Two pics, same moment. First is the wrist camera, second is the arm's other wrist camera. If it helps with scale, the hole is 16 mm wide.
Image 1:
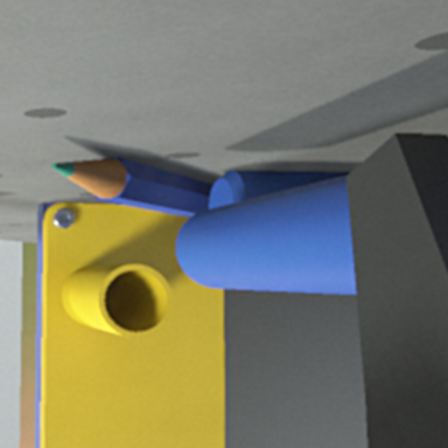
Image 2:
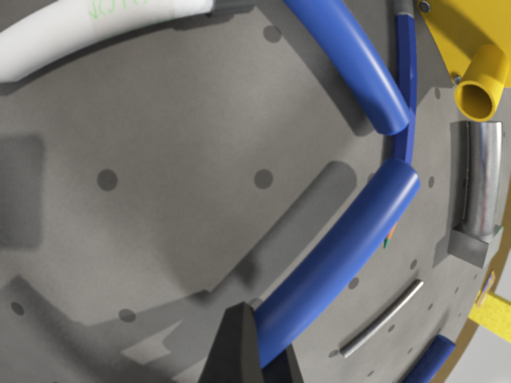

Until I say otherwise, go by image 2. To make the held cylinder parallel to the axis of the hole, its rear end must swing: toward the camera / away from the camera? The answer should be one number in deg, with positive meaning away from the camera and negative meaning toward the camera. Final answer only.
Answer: -2
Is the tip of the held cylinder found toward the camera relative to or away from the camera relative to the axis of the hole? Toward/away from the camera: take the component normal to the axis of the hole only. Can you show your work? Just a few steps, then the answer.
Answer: Image 2: tip at [403, 171], hole at [474, 102]
Image 1: tip at [213, 248], hole at [135, 301]
Let g be the gap along the axis, d the offset away from image 2's camera, and s the offset to the right in image 2
s ≈ -8.9 mm
In image 2 it looks 32.1 mm out along the axis: 0.6 g + 0.8 d + 0.05 s = 32.1
In image 1 it looks 13.0 mm out along the axis: 0.32 g - 0.76 d - 0.56 s = 13.0
Solving: g = 43.7 mm, d = 7.9 mm
Answer: away
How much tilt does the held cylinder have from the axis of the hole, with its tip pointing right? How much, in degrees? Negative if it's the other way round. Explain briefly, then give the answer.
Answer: Tip at [403, 171]
50 mm back along its center line: [307, 291]
If it were straight, that would be at [302, 287]
The difference has a component of 5.6 px right
At about 3.3 px/mm, that's 5.6 / 3.3 = 1.7 mm
Its rear end leans asin(1.7 / 50) = 2° that way, so its tip points left
Answer: -2
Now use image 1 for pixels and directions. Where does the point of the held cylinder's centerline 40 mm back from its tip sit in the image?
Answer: [332, 237]
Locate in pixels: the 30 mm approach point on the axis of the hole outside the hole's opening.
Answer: [184, 306]
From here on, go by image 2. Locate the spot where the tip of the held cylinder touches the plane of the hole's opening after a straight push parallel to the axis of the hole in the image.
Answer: [450, 101]
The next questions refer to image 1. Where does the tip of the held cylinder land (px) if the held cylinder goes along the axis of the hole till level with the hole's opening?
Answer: [136, 254]
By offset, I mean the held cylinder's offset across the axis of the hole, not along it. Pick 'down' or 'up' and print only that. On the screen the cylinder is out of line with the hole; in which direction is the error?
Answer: up
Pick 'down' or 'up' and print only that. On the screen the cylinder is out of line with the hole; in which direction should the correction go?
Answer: down
